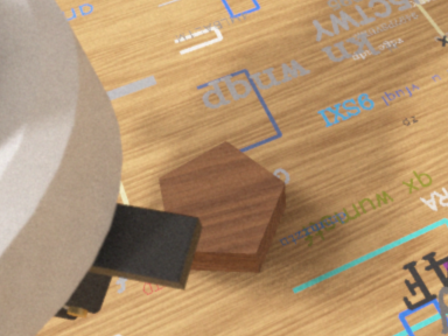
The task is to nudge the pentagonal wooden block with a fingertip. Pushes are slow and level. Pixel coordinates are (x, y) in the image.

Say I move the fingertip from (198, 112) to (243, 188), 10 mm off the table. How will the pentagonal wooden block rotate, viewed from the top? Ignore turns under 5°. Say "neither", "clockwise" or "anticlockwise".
clockwise

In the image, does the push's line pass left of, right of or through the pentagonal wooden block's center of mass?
Right of it

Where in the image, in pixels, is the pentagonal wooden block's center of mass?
(223, 211)

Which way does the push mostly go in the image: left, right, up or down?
down
